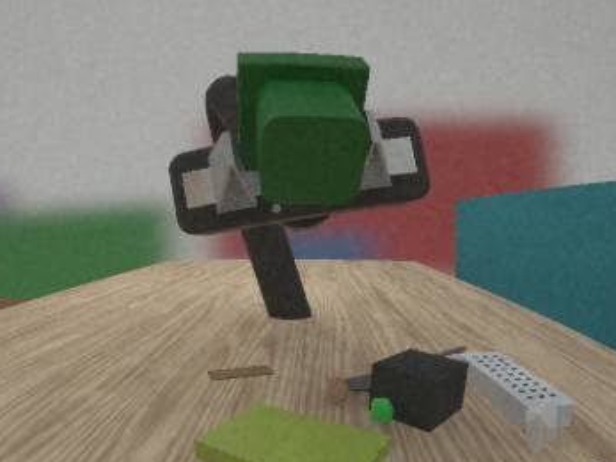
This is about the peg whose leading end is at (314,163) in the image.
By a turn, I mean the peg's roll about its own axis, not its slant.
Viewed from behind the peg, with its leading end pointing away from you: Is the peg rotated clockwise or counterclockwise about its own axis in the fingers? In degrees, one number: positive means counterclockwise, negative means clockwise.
12

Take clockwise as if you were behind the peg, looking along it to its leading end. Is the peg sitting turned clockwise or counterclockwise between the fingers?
Counterclockwise
